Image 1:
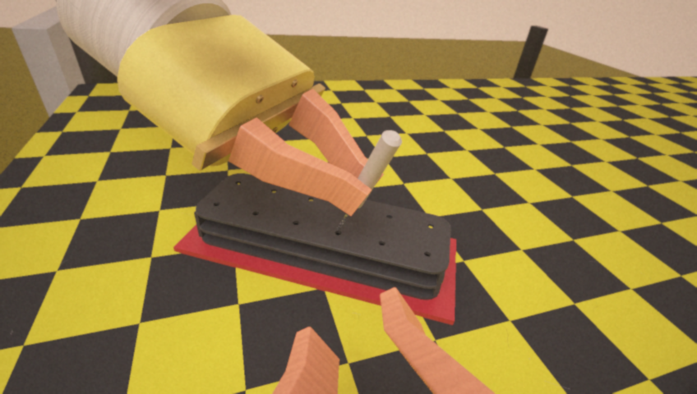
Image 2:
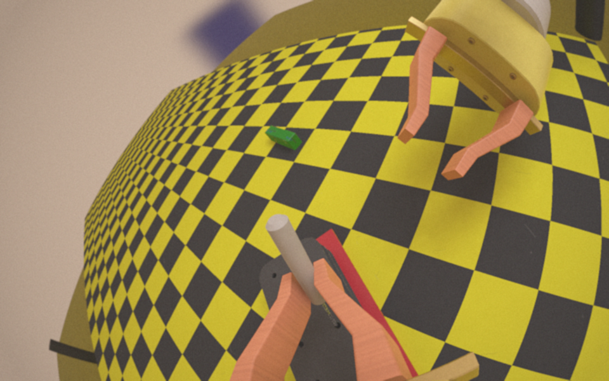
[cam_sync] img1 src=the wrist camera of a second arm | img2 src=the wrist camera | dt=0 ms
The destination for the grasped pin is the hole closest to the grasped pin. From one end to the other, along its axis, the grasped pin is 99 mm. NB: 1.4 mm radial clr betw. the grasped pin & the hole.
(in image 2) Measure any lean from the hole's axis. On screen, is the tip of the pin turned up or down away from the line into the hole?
down
